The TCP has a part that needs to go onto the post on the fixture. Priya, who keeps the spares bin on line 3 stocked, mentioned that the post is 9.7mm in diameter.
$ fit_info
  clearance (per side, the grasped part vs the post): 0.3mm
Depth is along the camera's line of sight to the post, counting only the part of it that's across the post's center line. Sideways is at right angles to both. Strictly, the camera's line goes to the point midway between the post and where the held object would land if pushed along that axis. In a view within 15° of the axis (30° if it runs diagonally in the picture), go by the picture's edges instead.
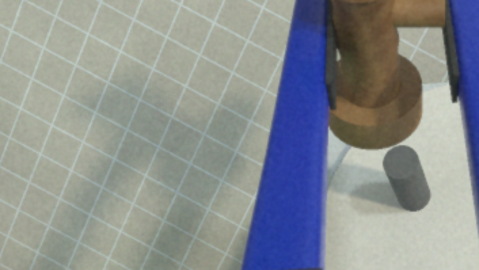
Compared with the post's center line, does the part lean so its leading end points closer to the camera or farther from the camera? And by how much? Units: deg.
closer, 5°

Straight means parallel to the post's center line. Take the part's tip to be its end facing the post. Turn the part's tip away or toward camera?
away
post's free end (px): (400, 161)
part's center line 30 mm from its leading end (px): (365, 13)
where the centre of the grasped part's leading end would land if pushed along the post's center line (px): (398, 170)
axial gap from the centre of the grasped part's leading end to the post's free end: 31.2 mm
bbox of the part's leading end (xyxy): [326, 75, 422, 150]
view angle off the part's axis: 39°
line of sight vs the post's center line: 28°
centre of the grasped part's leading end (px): (374, 110)
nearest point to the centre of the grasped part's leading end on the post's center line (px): (376, 101)

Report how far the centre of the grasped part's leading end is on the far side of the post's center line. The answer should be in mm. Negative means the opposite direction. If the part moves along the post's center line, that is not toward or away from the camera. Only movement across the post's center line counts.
-2.1

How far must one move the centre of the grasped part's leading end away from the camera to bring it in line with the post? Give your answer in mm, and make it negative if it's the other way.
+2.1
